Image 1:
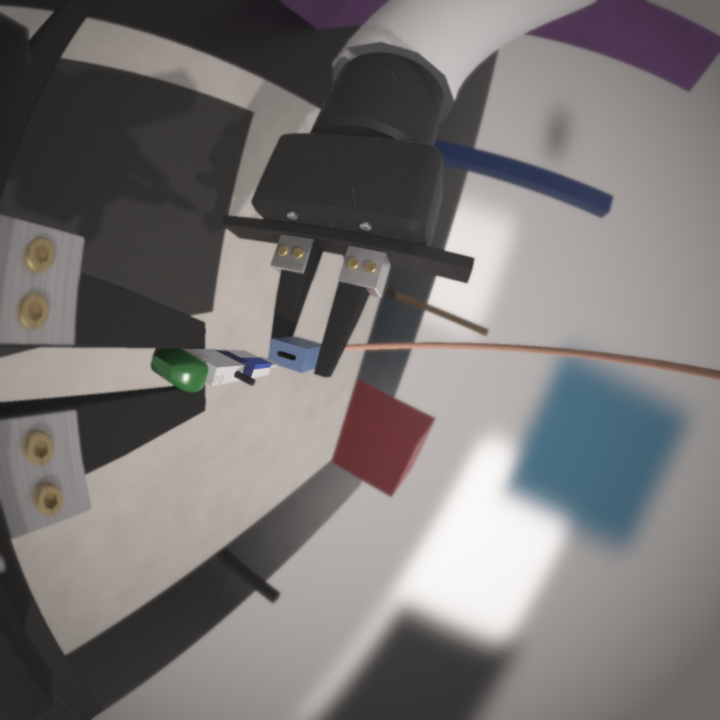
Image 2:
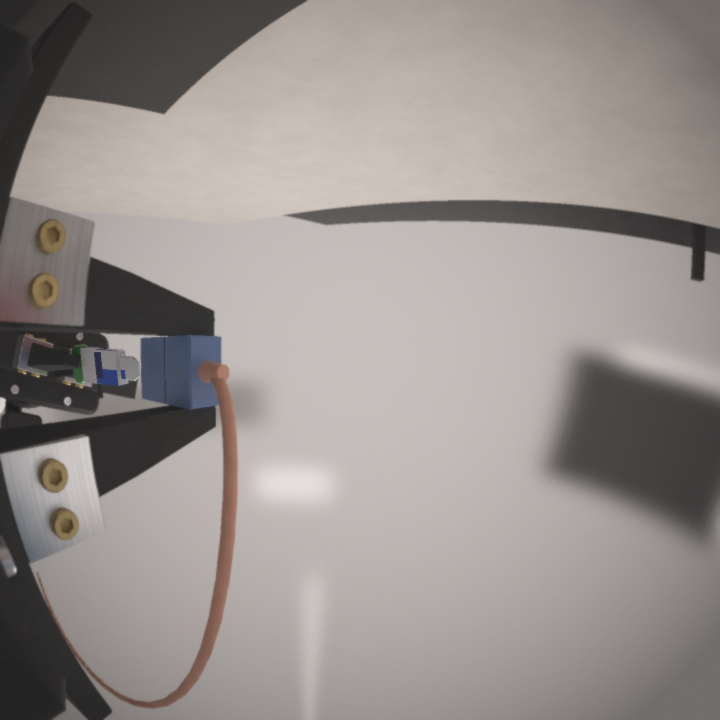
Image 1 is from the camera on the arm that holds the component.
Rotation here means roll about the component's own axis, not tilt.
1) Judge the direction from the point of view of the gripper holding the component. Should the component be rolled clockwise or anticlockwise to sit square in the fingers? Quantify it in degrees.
anticlockwise, 21°
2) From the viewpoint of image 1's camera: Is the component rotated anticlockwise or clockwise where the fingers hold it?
clockwise
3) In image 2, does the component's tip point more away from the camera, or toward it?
toward
